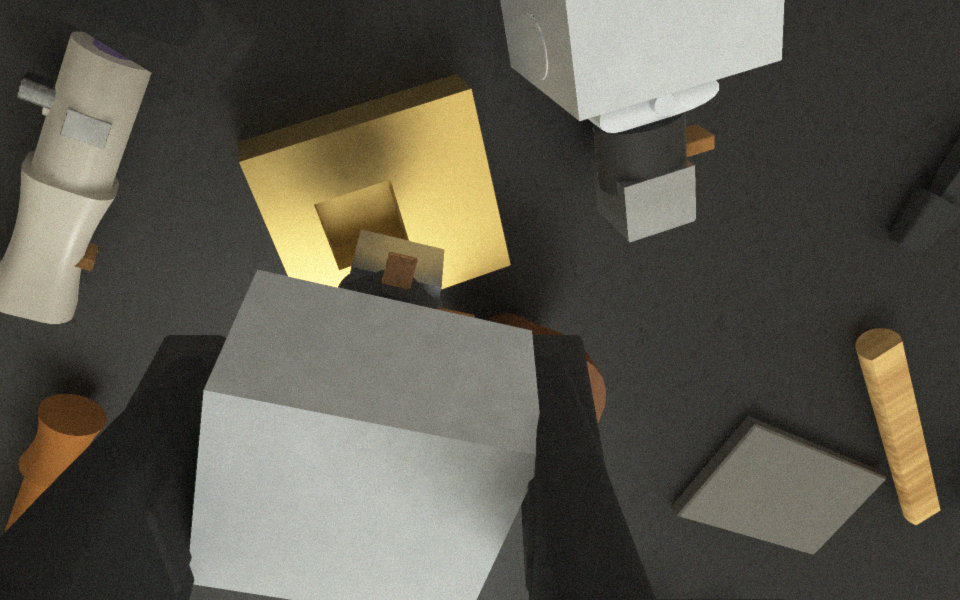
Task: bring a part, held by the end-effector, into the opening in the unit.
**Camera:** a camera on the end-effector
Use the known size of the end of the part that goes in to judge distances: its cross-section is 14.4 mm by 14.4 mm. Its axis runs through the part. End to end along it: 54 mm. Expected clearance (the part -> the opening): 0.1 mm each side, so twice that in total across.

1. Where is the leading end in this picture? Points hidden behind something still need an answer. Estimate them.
(394, 272)
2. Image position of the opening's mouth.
(364, 226)
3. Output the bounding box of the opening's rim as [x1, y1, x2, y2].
[313, 179, 410, 270]
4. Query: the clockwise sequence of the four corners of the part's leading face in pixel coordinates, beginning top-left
(363, 229), (442, 248), (424, 311), (349, 294)
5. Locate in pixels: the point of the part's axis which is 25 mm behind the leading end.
(378, 364)
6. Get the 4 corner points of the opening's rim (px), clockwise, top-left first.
(313, 204), (390, 179), (410, 246), (339, 270)
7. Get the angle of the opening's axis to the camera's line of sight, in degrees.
27
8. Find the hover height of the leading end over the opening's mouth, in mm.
15.4
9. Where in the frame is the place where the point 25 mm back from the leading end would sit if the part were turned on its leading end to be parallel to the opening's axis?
(427, 352)
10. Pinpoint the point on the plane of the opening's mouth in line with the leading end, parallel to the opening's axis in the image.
(379, 233)
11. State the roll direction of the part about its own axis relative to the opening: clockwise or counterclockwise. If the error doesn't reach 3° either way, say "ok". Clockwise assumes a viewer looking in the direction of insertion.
clockwise
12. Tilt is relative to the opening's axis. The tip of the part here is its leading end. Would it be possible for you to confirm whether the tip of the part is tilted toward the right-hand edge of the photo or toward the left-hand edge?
It is tilted toward the right-hand edge.
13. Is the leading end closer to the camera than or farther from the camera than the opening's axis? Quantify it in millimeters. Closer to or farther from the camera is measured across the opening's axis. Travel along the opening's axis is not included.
2.6 mm farther
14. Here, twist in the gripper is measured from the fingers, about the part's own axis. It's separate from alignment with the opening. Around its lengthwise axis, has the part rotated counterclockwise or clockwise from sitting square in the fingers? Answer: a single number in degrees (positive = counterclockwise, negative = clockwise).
-16
